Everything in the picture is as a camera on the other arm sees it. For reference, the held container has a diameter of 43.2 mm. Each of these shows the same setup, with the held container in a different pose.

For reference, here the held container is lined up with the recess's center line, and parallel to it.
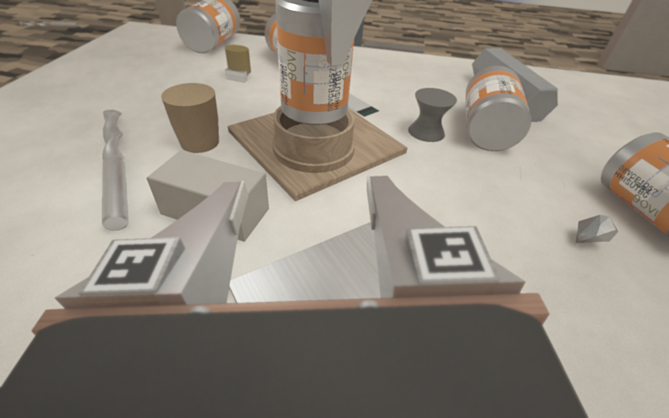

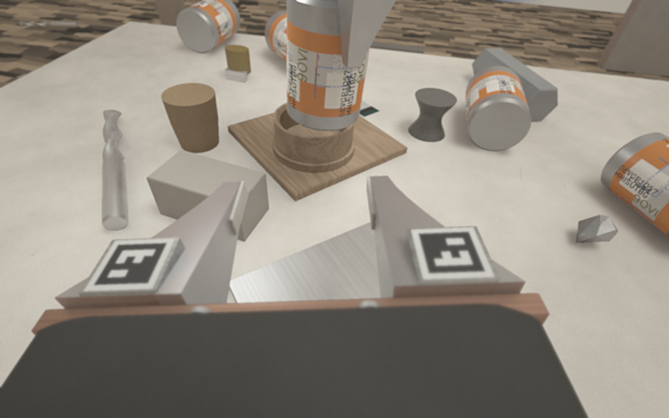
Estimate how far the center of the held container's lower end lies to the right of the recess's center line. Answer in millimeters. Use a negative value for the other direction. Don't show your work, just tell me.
5.5
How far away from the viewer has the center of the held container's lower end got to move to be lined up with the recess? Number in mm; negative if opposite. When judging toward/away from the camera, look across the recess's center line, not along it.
18.6
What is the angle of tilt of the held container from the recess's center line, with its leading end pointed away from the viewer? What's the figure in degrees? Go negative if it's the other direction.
1
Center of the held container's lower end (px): [323, 113]
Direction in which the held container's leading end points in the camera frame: [-0.09, 0.72, 0.69]

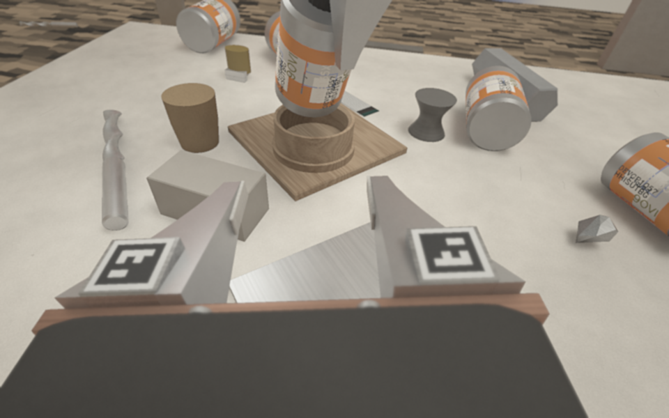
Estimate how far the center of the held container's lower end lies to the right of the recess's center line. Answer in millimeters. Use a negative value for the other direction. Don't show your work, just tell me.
-3.9
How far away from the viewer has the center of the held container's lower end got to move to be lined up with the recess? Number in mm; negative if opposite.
-4.0
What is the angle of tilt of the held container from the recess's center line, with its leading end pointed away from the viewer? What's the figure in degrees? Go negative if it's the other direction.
22
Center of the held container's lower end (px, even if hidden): [308, 92]
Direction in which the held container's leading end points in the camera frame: [-0.20, 0.41, 0.89]

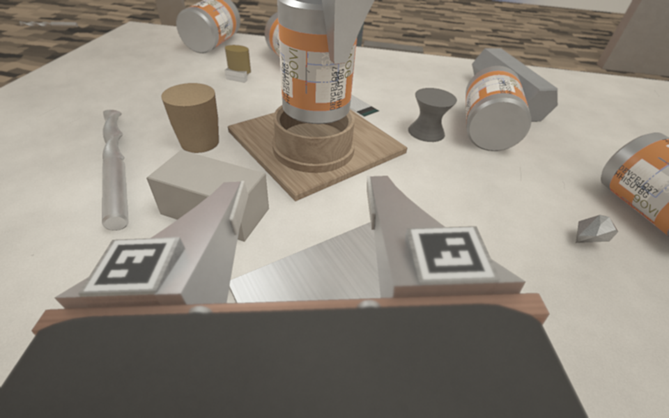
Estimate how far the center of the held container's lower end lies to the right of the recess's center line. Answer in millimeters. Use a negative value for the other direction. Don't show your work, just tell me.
1.2
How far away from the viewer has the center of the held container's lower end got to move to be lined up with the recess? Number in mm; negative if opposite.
2.6
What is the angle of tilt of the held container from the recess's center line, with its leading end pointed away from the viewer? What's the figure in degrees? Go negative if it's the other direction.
0
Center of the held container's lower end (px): [316, 108]
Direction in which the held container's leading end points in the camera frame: [-0.06, 0.73, 0.69]

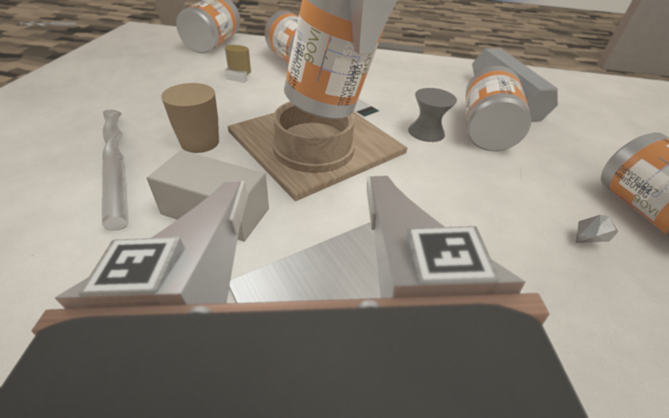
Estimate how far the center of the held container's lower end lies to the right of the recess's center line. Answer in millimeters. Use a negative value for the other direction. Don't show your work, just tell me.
2.6
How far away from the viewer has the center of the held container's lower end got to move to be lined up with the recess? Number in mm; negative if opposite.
14.7
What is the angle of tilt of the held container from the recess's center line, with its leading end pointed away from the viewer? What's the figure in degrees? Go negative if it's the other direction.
-1
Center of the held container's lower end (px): [318, 101]
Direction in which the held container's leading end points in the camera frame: [-0.29, 0.71, 0.64]

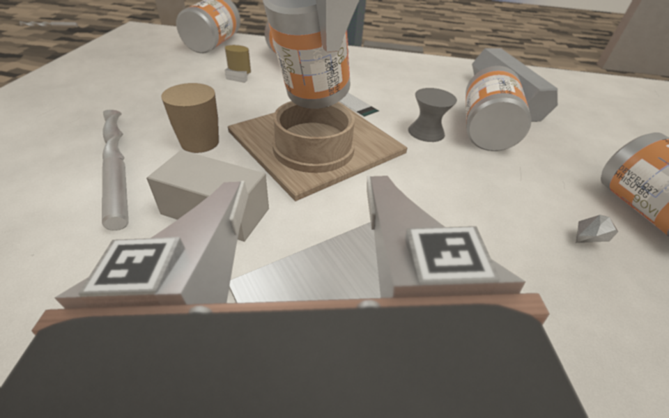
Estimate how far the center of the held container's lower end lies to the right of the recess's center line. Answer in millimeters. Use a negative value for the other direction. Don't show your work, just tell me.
2.5
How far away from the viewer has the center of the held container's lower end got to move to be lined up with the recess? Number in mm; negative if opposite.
-17.4
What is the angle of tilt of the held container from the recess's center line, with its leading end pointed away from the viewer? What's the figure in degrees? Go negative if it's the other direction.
14
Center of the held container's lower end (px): [318, 88]
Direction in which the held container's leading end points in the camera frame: [0.10, 0.54, 0.84]

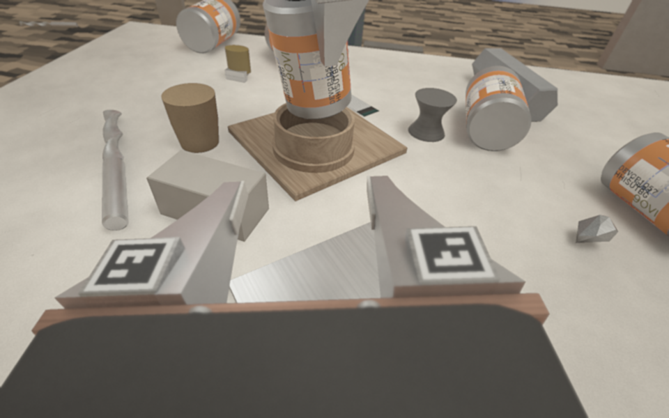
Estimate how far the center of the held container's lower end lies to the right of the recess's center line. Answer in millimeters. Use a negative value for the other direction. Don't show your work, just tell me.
3.1
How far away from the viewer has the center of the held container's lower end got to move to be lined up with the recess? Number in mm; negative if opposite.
-6.4
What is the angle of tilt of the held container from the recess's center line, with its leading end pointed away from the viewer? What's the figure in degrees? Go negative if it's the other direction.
4
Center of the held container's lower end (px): [319, 102]
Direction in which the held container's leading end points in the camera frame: [0.11, 0.66, 0.74]

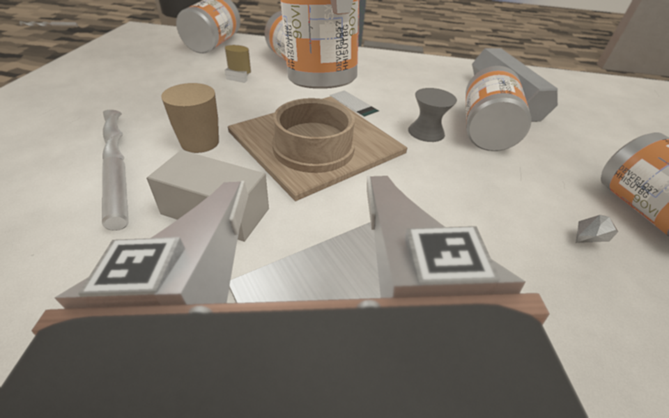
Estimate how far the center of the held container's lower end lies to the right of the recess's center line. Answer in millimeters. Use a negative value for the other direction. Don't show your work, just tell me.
4.8
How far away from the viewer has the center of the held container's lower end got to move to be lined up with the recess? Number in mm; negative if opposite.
-4.9
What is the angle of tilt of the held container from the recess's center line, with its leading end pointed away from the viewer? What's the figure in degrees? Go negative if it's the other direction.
-7
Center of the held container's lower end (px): [322, 79]
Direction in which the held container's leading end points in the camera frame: [0.02, 0.81, 0.59]
